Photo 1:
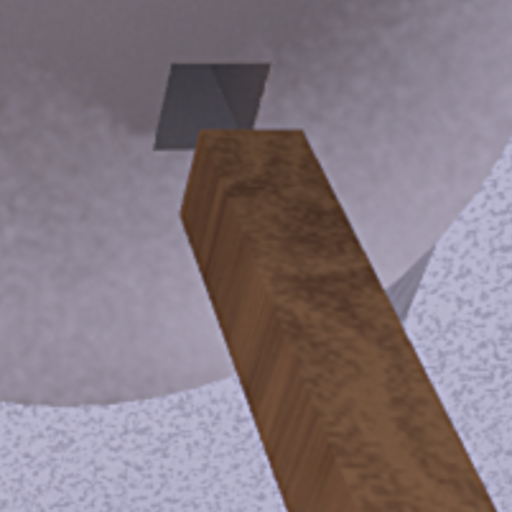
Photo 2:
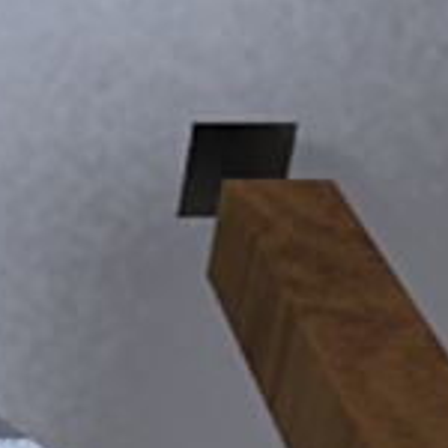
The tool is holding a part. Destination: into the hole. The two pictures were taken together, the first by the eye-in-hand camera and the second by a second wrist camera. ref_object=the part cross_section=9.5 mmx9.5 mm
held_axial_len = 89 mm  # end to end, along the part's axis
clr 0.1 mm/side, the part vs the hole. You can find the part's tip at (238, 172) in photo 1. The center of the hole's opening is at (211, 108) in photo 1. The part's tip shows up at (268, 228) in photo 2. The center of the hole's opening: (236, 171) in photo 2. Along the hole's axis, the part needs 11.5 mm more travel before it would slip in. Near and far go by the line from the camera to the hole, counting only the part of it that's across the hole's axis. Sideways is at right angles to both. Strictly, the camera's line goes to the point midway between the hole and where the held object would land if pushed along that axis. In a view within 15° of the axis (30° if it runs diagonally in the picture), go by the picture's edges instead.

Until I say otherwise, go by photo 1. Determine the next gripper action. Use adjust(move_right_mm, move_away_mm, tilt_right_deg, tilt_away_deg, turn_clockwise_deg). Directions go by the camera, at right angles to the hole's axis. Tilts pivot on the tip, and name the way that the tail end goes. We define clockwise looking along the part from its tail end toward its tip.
adjust(0.0, -0.1, 0, 0, 0)
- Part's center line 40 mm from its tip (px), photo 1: (369, 475)
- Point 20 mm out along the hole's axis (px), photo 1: (260, 225)
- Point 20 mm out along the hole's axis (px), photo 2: (295, 275)
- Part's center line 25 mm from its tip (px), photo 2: (354, 384)
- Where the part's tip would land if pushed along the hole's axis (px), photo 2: (236, 170)
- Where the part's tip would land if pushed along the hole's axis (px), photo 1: (211, 108)
